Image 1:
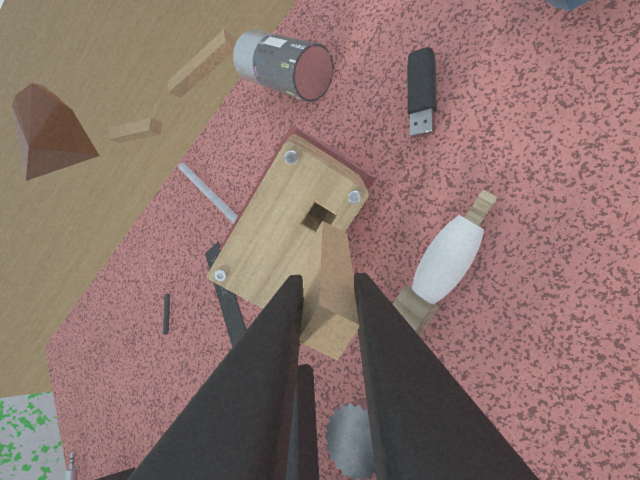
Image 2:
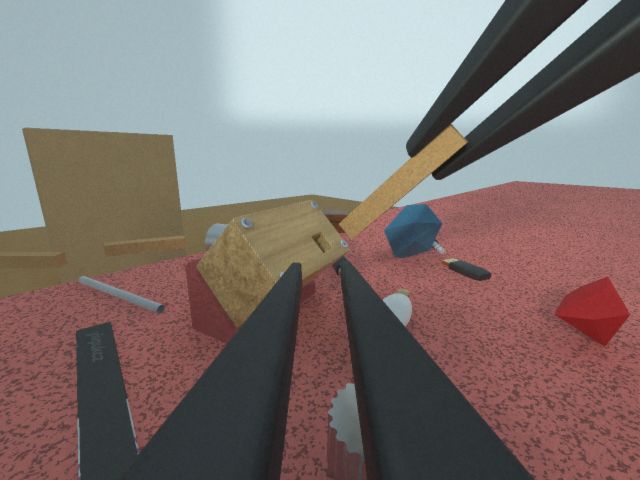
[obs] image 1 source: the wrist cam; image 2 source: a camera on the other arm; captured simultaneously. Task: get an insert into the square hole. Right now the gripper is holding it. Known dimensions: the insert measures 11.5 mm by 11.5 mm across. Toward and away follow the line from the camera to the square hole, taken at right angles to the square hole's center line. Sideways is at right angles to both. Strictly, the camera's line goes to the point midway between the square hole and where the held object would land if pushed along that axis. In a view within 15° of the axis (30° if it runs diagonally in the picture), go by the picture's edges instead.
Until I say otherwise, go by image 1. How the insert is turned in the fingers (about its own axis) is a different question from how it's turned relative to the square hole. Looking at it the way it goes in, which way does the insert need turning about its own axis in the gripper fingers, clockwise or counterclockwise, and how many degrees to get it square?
31° counterclockwise
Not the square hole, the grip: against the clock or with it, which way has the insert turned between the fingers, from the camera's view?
with
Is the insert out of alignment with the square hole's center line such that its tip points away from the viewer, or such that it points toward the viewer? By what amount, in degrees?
1° toward
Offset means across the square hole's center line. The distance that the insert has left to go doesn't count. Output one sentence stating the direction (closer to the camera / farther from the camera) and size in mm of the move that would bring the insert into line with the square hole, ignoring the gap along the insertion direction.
Move it 3 mm closer to the camera.
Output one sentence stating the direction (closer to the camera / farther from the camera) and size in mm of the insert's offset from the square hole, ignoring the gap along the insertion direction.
The insert is 3 mm farther from the camera.
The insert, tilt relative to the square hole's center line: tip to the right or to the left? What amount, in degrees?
1° right
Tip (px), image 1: (328, 238)
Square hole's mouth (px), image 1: (319, 219)
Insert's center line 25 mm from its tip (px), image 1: (328, 261)
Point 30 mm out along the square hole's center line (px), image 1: (319, 240)
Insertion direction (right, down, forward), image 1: [-0.02, -0.32, 0.95]
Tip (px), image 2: (349, 229)
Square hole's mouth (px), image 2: (322, 242)
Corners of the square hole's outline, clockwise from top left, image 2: (312, 236), (321, 232), (333, 247), (323, 252)
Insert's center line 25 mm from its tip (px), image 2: (380, 201)
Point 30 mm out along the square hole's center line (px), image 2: (356, 212)
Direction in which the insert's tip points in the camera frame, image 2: [-0.61, 0.56, 0.56]
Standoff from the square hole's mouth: 20 mm
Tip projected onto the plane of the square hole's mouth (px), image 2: (326, 248)
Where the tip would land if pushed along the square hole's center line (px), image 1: (327, 225)
